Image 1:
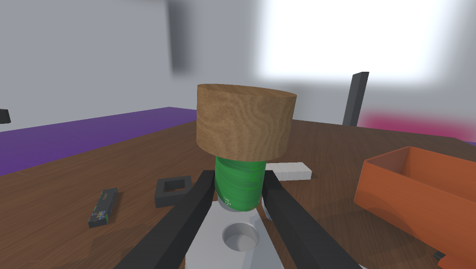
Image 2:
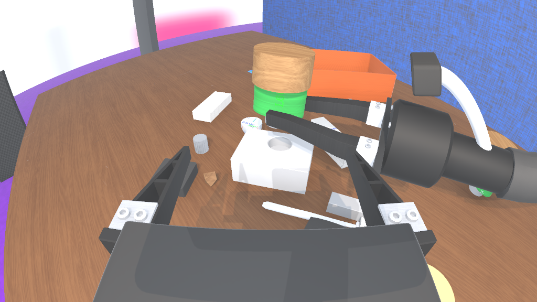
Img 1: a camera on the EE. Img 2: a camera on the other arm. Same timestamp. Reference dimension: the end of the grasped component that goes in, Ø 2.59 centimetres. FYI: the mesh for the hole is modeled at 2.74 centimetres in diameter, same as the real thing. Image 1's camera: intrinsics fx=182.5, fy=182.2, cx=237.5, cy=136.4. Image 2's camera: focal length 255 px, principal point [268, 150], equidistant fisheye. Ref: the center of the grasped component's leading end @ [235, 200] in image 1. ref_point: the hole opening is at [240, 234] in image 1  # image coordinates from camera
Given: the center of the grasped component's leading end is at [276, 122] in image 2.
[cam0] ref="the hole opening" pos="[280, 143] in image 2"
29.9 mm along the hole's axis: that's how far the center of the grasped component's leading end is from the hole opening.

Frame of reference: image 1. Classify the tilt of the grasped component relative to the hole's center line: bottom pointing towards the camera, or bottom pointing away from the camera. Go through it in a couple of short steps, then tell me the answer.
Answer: If it were straight, the grasped component would be seen about 54° from end-on
It's seen about 51° from end-on
Its top leans 54 - 51 = 3° towards the camera, so its bottom points away from the camera
Answer: away
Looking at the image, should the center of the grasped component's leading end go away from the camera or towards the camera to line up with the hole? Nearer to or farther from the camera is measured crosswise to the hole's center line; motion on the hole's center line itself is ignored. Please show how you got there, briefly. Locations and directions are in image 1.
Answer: Image 1: bottom at [235, 200], hole at [240, 234]
Image 2: bottom at [276, 122], hole at [280, 143]
Let g be the gap along the axis, d the offset away from image 1's camera, and s the offset to the right in image 1
s ≈ -5.6 mm
In image 1 it looks 22.5 mm out along the axis: 0.7 g + 0.71 d + 0.02 s = 22.5
In image 2 it looks -4.4 mm across the axis (right is positive): -0.91 d + 0.42 s = -4.4
Solving: g = 30.0 mm, d = 2.3 mm
Answer: towards
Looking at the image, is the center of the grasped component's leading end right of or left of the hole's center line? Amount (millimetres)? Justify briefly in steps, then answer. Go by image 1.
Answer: Bottom at [235, 200], hole at [240, 234]
Gap along the axis ≈ 29.9 mm
Pushed straight in, it lands at [233, 232]
Its miss has a component of 7.1 px left
Scale that way ≈ 1.27 px/mm
Offset = 7.1 / 1.27 = 5.6 mm
Answer: 5.6 mm left
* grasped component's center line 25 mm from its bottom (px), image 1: [238, 170]
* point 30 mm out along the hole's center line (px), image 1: [242, 202]
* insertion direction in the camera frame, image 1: [-0.04, 0.95, 0.30]
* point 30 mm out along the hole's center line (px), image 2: [281, 120]
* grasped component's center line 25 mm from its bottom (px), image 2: [279, 101]
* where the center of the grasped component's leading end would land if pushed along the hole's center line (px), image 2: [276, 145]
